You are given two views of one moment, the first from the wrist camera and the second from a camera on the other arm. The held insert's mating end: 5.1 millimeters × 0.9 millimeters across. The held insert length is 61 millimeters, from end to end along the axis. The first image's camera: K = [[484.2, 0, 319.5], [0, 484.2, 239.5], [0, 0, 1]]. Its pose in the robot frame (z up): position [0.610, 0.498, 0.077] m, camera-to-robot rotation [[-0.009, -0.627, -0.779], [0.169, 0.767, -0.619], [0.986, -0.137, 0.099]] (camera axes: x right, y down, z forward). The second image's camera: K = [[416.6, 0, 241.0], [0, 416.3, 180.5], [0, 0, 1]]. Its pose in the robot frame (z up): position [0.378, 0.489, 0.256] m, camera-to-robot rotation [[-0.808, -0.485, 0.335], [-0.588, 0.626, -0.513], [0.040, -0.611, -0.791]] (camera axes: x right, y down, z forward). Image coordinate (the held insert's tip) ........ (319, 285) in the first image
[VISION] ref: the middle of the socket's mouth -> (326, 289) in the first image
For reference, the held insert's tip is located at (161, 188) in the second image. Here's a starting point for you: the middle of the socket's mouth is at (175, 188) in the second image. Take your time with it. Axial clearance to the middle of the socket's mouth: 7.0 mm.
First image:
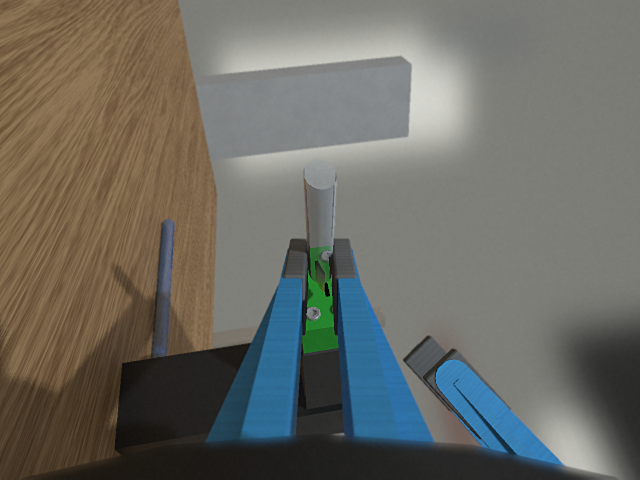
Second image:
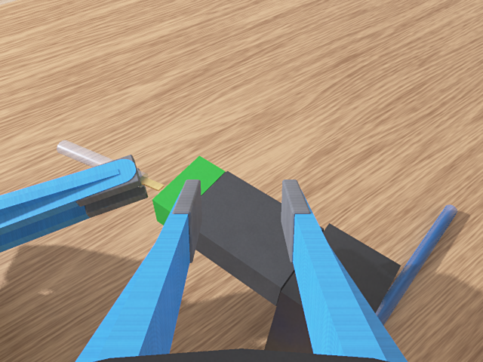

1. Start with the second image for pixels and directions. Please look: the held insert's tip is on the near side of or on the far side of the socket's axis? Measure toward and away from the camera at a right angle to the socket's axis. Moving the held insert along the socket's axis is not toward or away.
Far side

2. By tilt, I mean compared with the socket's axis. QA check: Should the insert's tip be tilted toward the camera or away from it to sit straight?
The tip should be tilted 3° toward the camera.

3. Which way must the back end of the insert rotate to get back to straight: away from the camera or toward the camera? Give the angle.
Away from the camera, 3°
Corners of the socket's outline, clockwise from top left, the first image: (322, 283), (327, 282), (330, 296), (325, 297)
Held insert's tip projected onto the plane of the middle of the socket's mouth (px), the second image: (172, 195)
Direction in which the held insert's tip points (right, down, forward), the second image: [0.90, 0.35, -0.26]
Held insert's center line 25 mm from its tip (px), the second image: (119, 170)
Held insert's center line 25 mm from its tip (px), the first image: (319, 250)
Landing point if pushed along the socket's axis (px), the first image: (320, 296)
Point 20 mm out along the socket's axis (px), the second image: (144, 169)
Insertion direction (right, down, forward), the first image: [0.01, 0.63, 0.78]

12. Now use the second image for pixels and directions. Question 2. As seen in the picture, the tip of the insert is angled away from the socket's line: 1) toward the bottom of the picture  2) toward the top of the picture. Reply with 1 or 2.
2

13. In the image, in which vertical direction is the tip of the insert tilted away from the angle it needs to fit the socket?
Up
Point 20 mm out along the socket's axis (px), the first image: (326, 254)

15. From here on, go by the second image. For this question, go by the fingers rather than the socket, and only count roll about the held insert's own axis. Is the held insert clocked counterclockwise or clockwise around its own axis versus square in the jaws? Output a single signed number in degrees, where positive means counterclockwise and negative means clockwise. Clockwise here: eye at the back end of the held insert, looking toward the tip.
27

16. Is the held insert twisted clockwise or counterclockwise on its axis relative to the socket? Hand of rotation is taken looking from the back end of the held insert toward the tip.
Counterclockwise

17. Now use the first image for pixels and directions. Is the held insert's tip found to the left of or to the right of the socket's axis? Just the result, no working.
Left

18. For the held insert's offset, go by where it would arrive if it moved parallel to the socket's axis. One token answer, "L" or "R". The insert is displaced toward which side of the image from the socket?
L
